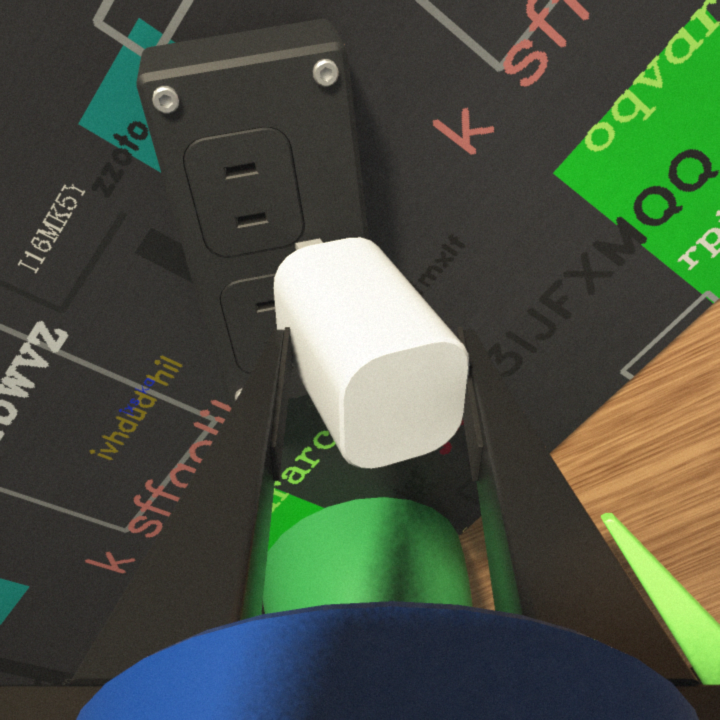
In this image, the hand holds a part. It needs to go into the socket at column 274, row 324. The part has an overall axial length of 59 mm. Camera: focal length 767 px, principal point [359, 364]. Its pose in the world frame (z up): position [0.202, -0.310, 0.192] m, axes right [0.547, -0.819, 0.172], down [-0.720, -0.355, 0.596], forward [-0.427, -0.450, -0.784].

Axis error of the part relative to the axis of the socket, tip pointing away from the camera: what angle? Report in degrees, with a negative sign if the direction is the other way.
-1

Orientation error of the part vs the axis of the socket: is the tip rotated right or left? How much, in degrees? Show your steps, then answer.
Tip at [308, 265]
50 mm back along its center line: [387, 380]
If it were straight, that would be at [338, 388]
The difference has a component of 50.4 px right
At about 4.95 px/mm, that's 50.4 / 4.95 = 10.2 mm
Its back end leans asin(10.2 / 50) = 12° that way, so its tip points left
So: 12° left

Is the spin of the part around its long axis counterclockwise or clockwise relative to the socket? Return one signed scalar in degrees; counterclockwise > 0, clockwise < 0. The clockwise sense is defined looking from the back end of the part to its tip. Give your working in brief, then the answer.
Across its tip, its midline runs from [296, 267] to [320, 263]
Matched to the socket, that would run from [296, 268] to [320, 261]
So it's rolled about 6° clockwise
So: -6

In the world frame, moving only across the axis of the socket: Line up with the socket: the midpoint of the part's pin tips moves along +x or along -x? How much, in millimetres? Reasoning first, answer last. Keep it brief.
Move right ≈ -11.5 mm, along [0.64, -0.77, 0.00]
Move farther from the camera ≈ 16.9 mm, along [-0.77, -0.64, 0.00]
x: -11.5 × 0.64 + 16.9 × -0.77 = -20.4 mm
So: 20.4 mm -x

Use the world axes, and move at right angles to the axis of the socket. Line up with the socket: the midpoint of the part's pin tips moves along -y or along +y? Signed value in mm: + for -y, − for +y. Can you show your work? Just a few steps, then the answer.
Move right ≈ -11.5 mm, along [0.64, -0.77, 0.00]
Move farther from the camera ≈ 16.9 mm, along [-0.77, -0.64, 0.00]
y: -11.5 × -0.77 + 16.9 × -0.64 = -2.0 mm
So: 2.0

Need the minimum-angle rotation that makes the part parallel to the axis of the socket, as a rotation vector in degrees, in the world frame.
[-10, -6, 0]

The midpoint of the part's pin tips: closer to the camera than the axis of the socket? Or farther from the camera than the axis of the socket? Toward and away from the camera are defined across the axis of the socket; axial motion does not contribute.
closer

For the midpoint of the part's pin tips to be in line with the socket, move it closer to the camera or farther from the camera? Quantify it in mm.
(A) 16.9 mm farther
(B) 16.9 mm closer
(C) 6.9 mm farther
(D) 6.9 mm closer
A

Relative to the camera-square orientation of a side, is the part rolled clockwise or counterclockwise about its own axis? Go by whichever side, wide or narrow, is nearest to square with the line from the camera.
clockwise

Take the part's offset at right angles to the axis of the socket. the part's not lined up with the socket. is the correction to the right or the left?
to the left

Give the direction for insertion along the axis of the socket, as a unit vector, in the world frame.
[0.00, 0.00, -1.00]

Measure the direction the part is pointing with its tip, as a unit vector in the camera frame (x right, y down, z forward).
[-0.37, -0.56, 0.74]

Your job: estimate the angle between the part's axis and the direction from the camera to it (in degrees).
34

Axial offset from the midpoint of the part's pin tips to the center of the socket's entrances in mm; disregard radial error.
1.7 mm

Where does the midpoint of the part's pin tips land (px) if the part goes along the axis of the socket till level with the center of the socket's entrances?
[307, 262]
